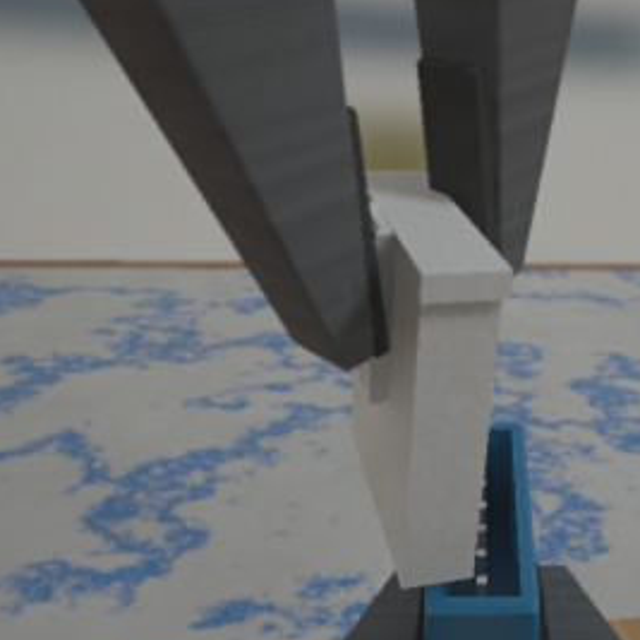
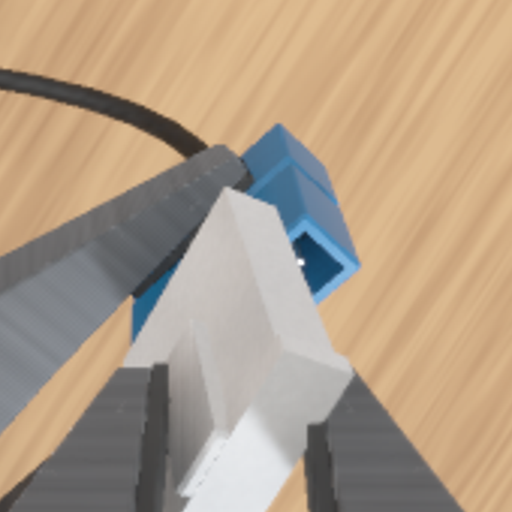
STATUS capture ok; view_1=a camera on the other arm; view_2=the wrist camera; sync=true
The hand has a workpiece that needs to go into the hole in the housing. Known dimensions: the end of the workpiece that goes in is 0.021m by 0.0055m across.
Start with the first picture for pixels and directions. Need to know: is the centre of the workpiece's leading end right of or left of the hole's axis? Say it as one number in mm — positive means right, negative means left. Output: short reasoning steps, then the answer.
Leading end at (405, 499), hole at (481, 502)
Gap along the axis ≈ 0.5 mm
Pushed straight in, it lands at (405, 504)
Its miss has a component of 76.1 px left
Scale that way ≈ 11.69 px/mm
Offset = 76.1 / 11.69 = 6.5 mm
=> -6.5
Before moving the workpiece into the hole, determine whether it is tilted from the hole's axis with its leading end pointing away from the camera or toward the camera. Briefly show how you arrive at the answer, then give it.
Leading end at (405, 499)
20 mm back along its center line: (419, 284)
If it were straight, that would be at (394, 287)
The difference has a component of 3.9 px away from the camera
At about 5.64 px/mm, that's 3.9 / 5.64 = 0.7 mm
Its rear end leans asin(0.7 / 20) = 2° that way, so its leading end points toward the camera
=> toward
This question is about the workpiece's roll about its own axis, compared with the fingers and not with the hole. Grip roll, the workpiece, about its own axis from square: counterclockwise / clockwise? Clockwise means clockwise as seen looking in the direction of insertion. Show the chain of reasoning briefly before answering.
Across its leading end, its midline runs from (373, 504) to (436, 495)
Square in the fingers, that would run from (380, 513) to (428, 487)
So it's rolled about 29° clockwise
=> clockwise
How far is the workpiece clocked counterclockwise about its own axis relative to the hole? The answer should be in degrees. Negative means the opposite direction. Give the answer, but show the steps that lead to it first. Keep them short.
Across its leading end, its midline runs from (373, 504) to (436, 495)
Matched to the hole, that would run from (372, 497) to (437, 502)
So it's rolled about 18° counterclockwise
=> 18
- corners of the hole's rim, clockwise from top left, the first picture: (450, 429), (511, 429), (521, 596), (441, 597)
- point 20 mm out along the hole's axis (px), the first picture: (480, 291)
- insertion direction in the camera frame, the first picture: [0.00, 0.91, 0.42]
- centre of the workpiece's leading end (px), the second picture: (197, 283)
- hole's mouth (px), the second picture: (245, 319)
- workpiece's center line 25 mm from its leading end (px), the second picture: (243, 473)
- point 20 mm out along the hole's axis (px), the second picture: (266, 461)
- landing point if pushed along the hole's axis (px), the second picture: (197, 280)
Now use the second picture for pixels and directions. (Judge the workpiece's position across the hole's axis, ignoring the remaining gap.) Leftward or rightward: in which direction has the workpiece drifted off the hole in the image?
Leftward
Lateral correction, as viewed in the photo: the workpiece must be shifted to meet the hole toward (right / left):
Right
